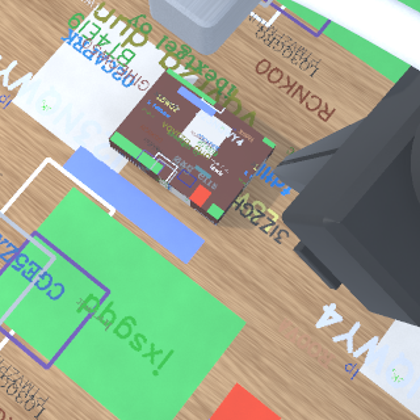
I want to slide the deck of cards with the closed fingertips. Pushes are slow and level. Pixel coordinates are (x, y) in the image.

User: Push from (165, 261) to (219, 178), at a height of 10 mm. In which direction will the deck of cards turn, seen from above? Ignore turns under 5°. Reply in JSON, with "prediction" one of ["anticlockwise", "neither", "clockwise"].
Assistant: {"prediction": "anticlockwise"}
